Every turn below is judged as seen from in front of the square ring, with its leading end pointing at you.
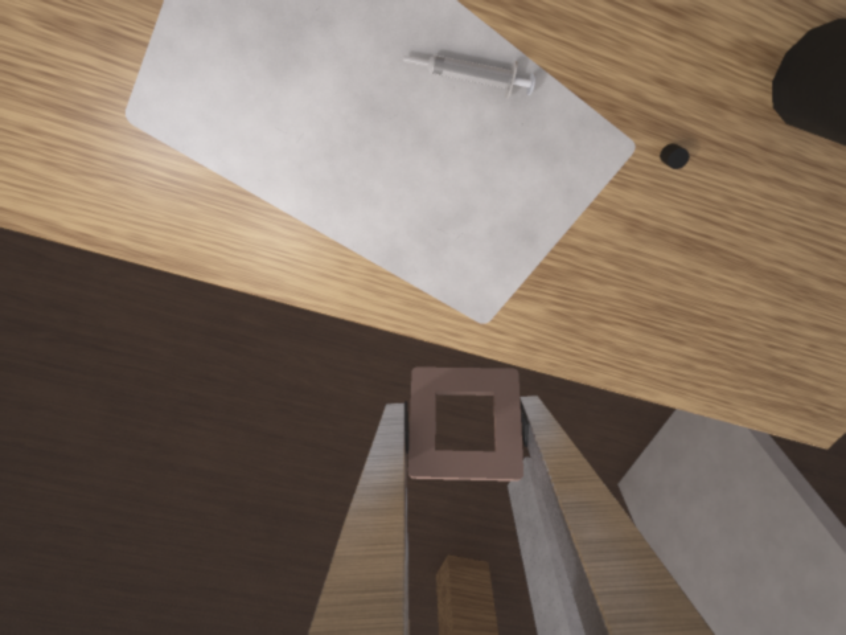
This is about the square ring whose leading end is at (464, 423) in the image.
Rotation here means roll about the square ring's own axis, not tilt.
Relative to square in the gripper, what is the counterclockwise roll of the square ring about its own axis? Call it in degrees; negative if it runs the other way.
4.6

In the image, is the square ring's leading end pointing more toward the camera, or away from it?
Away
